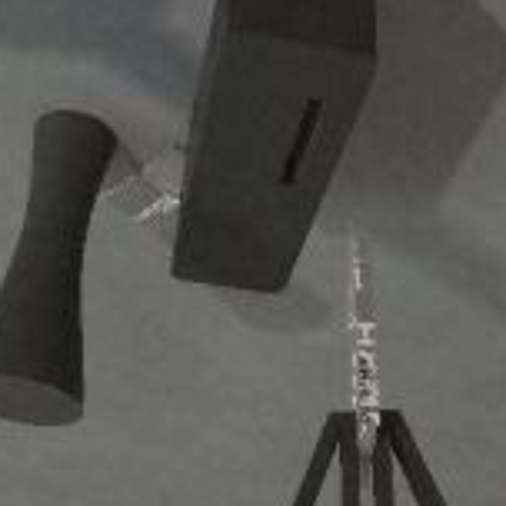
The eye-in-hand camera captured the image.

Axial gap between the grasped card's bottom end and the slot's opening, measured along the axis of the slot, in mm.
25 mm
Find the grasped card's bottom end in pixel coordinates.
(356, 257)
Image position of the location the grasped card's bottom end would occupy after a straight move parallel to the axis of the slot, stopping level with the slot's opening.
(356, 126)
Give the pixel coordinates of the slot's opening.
(300, 146)
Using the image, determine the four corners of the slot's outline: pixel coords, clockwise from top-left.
(309, 100), (324, 102), (293, 188), (279, 186)
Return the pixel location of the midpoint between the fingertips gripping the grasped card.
(363, 418)
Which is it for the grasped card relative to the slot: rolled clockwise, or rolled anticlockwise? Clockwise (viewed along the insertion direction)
Anticlockwise
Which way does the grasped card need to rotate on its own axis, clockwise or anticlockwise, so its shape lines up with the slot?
Clockwise
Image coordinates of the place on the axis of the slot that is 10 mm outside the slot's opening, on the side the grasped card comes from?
(298, 196)
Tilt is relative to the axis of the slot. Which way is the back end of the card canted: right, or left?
It's canted right.
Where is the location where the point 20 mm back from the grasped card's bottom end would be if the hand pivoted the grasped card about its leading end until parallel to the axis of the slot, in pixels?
(355, 381)
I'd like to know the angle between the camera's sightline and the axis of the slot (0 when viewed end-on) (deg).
53
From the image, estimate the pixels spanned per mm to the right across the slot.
6.0
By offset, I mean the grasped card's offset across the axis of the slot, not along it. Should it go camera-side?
No.
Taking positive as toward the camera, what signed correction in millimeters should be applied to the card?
-6 mm
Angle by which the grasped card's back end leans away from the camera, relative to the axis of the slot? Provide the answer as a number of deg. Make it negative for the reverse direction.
-2
